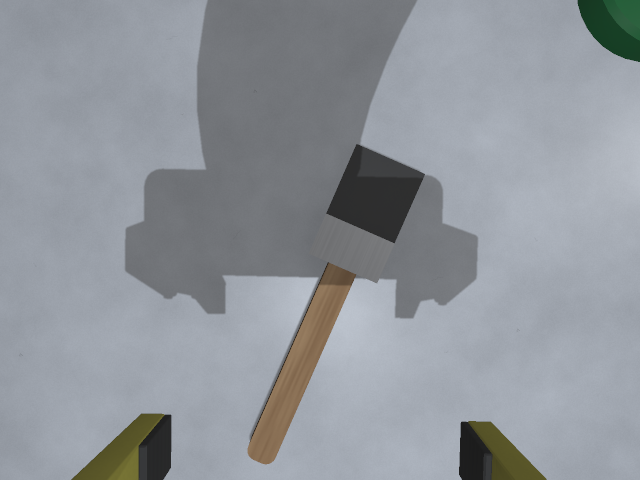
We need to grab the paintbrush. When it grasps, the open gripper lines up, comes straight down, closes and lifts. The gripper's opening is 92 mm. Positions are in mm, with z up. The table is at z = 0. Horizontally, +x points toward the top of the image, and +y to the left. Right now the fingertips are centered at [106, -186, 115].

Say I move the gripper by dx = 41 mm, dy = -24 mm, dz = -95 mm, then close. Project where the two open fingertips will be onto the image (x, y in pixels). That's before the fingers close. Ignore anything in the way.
[279, 275] and [440, 279]

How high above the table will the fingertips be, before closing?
21 mm

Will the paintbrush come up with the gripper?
No

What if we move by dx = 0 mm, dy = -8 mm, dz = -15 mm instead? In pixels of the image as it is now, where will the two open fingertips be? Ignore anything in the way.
[212, 417] and [467, 423]

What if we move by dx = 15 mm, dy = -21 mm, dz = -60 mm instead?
[264, 338] and [455, 343]

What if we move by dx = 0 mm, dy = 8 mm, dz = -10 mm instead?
[159, 424] and [424, 430]

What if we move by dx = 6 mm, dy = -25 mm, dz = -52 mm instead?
[270, 363] and [470, 368]

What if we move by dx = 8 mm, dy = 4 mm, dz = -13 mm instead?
[176, 398] and [436, 405]

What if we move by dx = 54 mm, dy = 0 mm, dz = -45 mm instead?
[212, 260] and [421, 265]

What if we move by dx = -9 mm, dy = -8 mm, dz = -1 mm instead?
[198, 467] and [482, 473]

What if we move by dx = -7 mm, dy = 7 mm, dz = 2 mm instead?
[149, 465] and [439, 472]
